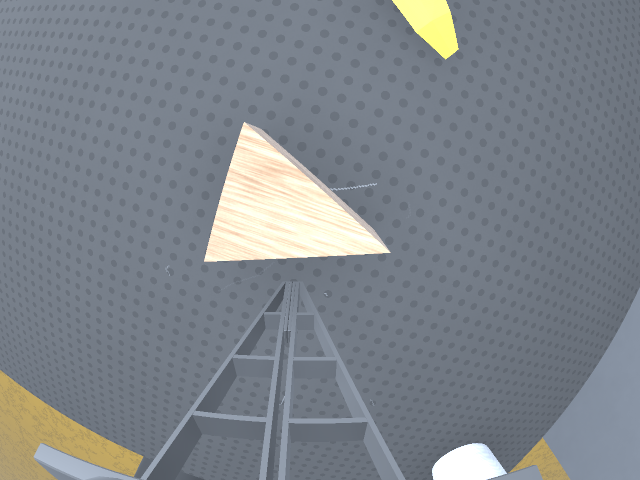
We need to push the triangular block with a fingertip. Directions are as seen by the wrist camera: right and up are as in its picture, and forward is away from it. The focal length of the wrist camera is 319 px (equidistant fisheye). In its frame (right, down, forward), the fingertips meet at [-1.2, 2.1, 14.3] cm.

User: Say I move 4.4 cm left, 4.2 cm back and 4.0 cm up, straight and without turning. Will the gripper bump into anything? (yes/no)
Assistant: yes
